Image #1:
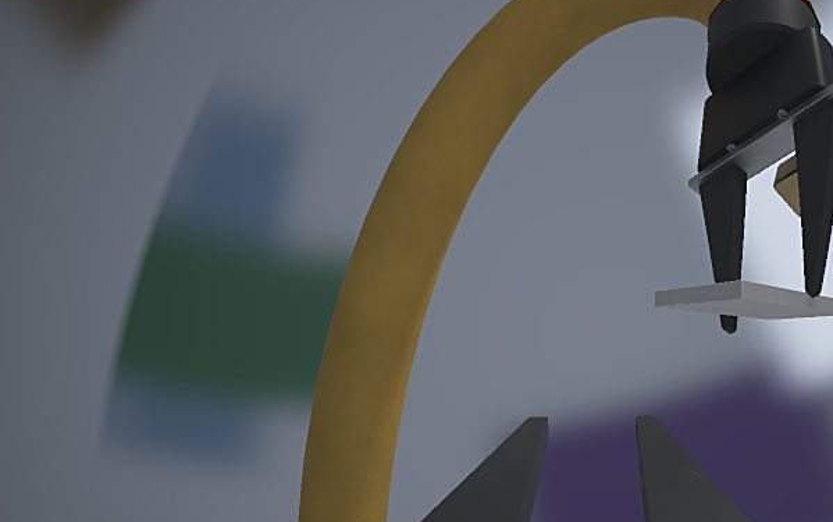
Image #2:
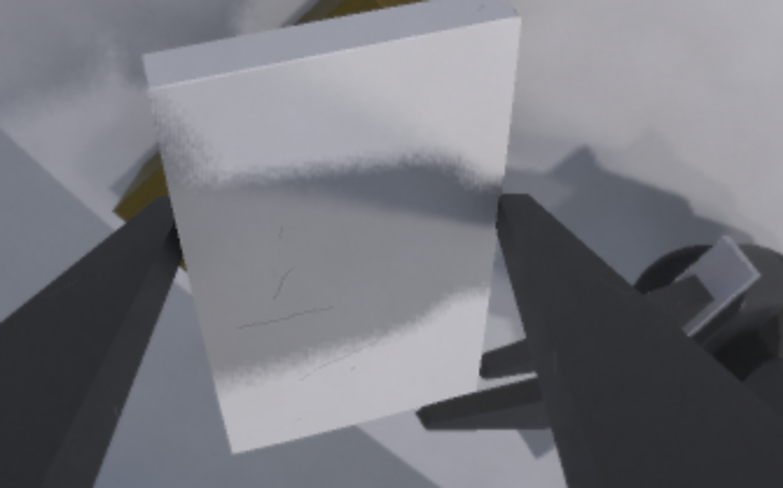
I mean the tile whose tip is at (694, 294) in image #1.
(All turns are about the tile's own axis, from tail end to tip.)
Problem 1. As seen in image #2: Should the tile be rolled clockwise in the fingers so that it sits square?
yes
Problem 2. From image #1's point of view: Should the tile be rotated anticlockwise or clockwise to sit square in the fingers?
anticlockwise
